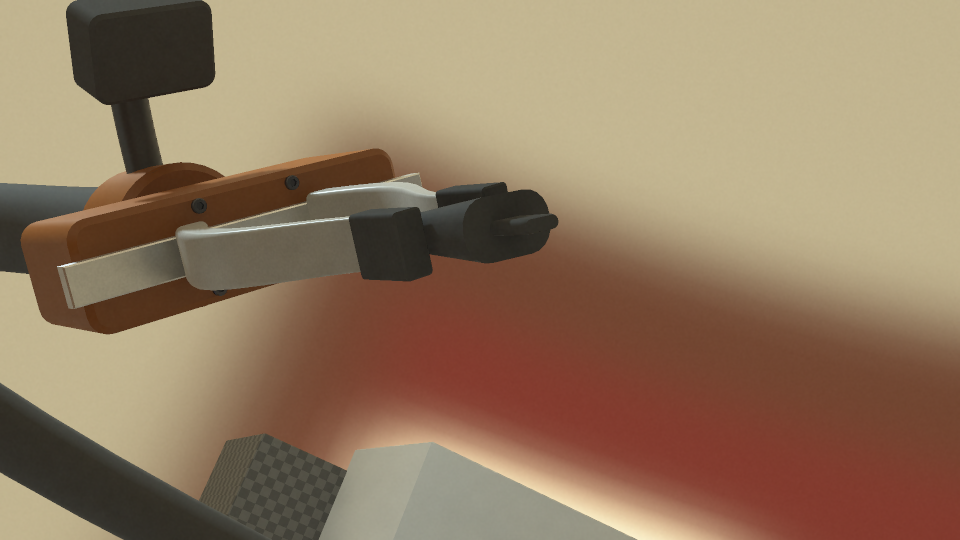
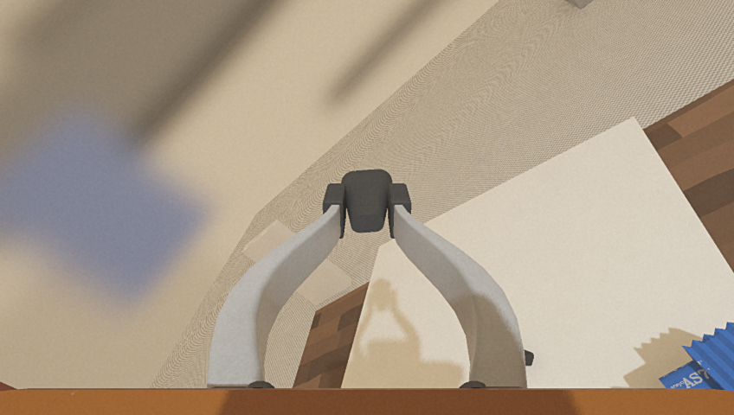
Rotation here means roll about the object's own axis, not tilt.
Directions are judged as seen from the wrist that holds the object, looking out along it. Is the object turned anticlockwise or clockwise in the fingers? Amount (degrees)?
anticlockwise, 4°
